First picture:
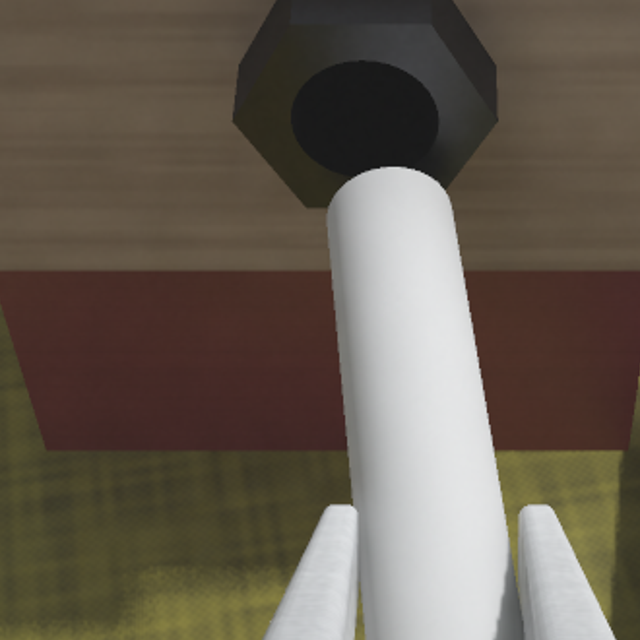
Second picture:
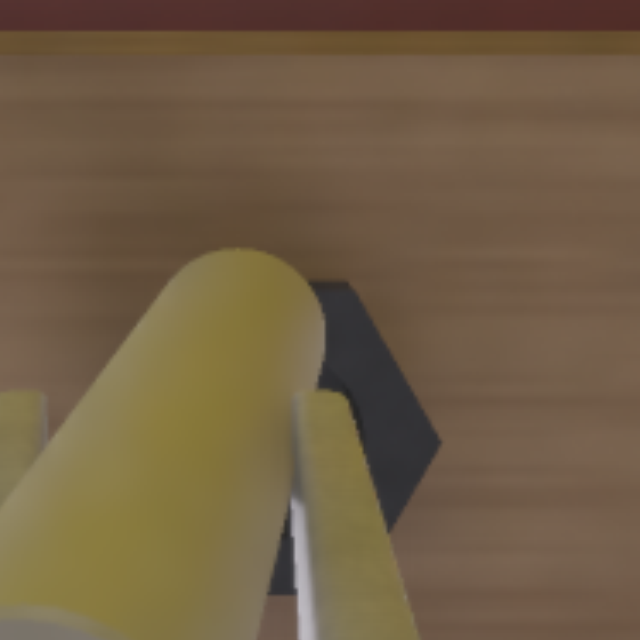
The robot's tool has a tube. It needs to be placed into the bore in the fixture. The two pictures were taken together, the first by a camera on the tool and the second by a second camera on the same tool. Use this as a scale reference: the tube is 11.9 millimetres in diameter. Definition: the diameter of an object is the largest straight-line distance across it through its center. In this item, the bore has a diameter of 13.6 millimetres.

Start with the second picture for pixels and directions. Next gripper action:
Tilt the tube's rear end 6 degrees right and 3 degrees up in the image, pivoting on its tip. Shift the tube 2.1 mm right and 7.9 mm down in the image. Then slide it straight in.
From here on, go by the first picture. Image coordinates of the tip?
(389, 218)
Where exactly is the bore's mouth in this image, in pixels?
(365, 121)
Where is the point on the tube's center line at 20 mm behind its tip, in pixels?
(409, 367)
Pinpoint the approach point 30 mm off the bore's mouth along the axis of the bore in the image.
(354, 365)
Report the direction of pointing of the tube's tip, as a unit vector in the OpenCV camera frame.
[-0.10, -0.76, 0.64]
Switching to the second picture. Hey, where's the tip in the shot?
(238, 335)
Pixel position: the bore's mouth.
(267, 443)
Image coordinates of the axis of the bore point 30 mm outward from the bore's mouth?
(288, 521)
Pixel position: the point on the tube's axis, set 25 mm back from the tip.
(204, 407)
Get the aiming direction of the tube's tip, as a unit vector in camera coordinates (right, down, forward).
[0.10, -0.11, 0.99]
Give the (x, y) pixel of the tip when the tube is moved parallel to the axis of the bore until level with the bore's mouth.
(236, 329)
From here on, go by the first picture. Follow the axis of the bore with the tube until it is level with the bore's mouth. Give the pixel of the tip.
(390, 187)
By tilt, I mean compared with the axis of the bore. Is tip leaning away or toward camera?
away
